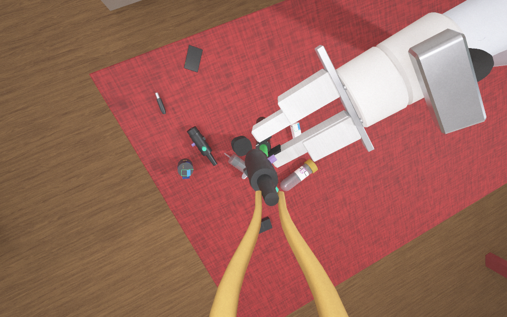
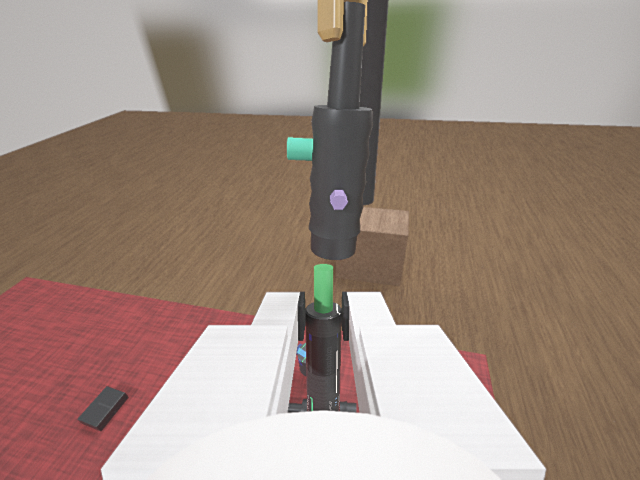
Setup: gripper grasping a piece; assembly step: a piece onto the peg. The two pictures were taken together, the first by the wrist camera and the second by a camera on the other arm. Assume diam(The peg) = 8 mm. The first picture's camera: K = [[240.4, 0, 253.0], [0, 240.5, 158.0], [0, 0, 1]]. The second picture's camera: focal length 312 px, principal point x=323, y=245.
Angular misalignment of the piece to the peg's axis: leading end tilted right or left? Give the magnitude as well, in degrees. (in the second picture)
Left, 2.9°
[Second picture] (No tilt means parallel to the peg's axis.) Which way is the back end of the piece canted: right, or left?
It's canted right.
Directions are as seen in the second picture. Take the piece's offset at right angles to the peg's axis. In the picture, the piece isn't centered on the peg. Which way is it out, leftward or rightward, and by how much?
Rightward, 4 mm
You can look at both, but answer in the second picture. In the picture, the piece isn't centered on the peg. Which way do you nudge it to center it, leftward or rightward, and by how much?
Leftward, 4 mm
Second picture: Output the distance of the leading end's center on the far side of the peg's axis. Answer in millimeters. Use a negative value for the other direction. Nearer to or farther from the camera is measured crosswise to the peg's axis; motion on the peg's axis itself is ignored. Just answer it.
7
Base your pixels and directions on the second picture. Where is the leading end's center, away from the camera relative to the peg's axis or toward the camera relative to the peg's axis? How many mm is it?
Away, 7 mm
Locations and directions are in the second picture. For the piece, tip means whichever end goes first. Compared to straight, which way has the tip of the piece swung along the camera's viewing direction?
Away from the camera
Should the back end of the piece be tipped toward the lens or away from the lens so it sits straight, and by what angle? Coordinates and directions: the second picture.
Away from the lens, 10.7°
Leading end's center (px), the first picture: x=255, y=158
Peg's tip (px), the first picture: x=263, y=155
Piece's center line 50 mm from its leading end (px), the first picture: x=263, y=178
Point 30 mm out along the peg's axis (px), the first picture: x=264, y=170
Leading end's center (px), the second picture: x=333, y=248
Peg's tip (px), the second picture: x=323, y=267
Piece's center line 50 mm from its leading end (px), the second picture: x=341, y=125
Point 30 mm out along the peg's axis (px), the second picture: x=323, y=195
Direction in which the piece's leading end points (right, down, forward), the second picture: [-0.05, 0.88, 0.47]
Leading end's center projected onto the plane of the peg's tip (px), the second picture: x=332, y=261
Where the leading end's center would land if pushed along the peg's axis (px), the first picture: x=255, y=155
